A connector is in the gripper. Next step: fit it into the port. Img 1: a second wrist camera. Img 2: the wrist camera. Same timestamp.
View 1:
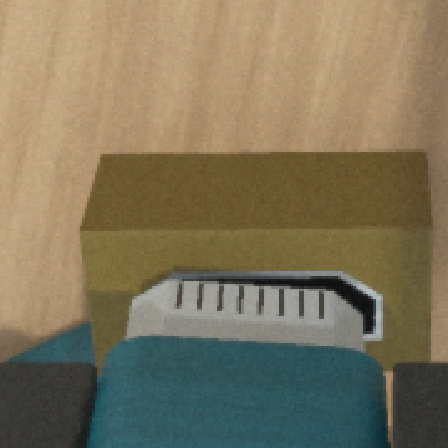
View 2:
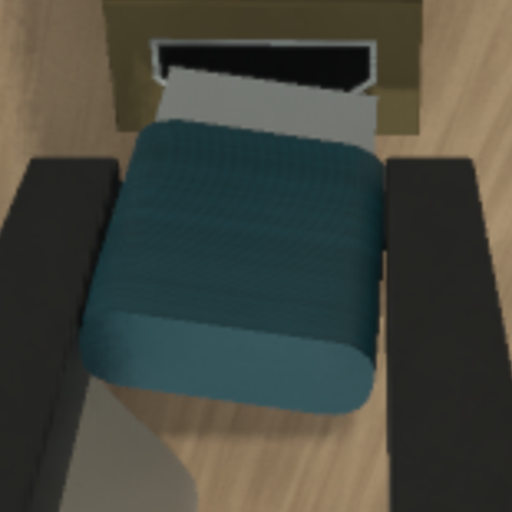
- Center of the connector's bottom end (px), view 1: [248, 310]
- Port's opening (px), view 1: [259, 306]
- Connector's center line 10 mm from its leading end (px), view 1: [243, 390]
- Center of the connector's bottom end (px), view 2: [271, 103]
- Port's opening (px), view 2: [264, 72]
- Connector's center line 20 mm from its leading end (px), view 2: [244, 258]
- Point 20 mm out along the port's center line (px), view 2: [244, 219]
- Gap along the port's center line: 2.7 mm
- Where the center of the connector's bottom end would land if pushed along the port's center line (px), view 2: [273, 86]
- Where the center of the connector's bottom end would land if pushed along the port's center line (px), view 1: [250, 291]

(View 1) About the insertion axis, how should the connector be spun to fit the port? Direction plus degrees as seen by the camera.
CCW 8°

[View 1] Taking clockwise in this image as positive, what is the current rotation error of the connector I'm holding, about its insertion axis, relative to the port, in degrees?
+8°

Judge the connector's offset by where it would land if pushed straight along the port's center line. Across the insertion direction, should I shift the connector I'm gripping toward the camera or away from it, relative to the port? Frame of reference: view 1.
I should shift it away from the camera.

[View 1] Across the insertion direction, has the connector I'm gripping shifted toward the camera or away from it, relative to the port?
It has shifted toward the camera.

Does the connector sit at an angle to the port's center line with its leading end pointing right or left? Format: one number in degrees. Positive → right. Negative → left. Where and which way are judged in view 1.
-2

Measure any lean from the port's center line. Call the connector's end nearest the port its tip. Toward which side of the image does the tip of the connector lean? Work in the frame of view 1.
Left

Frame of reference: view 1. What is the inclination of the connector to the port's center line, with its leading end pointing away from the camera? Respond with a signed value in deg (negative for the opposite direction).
0

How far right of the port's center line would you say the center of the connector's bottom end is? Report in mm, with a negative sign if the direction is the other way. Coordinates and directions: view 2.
1.2

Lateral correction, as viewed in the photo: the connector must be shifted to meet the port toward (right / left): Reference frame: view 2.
Left
